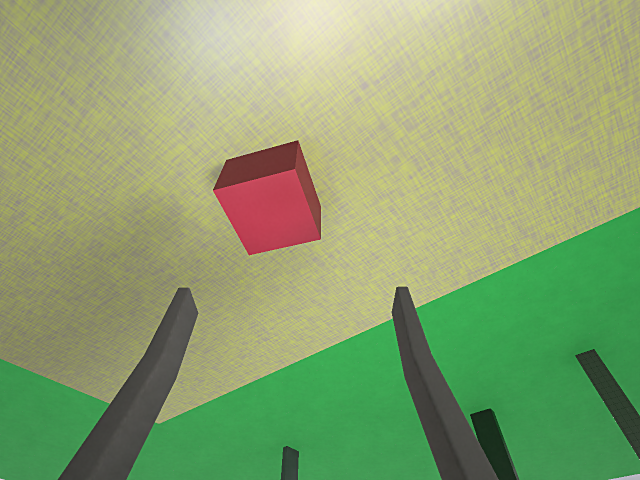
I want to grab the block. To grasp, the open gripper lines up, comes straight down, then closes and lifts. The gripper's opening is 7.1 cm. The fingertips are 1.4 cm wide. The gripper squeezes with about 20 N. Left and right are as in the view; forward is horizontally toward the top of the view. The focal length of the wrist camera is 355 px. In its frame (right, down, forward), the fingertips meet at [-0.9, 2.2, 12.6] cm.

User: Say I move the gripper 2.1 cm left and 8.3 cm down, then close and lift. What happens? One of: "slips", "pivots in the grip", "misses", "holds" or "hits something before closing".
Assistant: holds
